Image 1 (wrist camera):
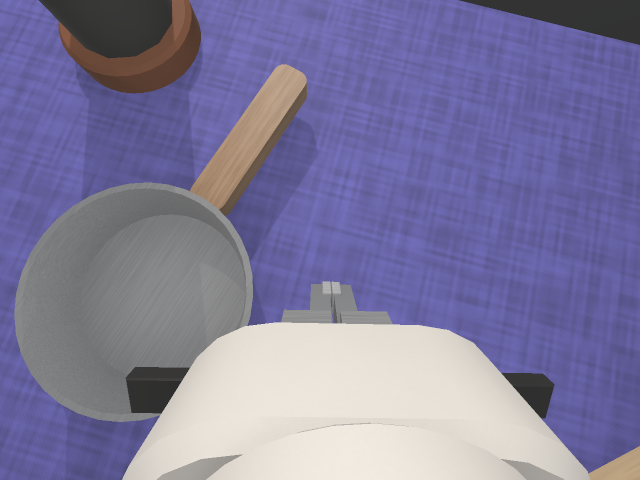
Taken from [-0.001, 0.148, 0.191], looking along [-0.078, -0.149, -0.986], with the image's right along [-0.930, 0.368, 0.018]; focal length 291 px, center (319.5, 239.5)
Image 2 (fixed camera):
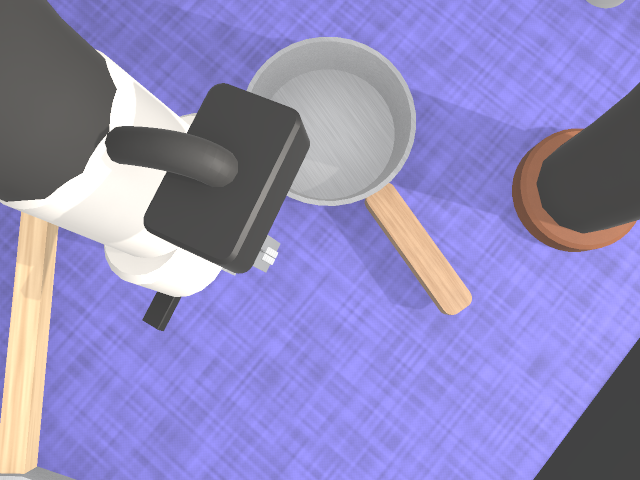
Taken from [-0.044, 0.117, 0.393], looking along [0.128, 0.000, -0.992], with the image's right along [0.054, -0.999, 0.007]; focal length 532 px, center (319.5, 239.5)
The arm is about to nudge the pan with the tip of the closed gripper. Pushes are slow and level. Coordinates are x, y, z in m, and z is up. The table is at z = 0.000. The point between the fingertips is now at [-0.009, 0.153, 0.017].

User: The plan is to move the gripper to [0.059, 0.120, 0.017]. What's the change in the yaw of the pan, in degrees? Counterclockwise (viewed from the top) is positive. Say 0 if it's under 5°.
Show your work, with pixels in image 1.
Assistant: The push goes from [330, 291] to [202, 283].
In image 1, it goes mostly left.
The center of mass is at [166, 280]. Projected to the push's height, it's at [161, 280].
The push's line passes through the center of mass.
Pushing left, through the center of mass, slides it with almost no turn.
Answer: 0
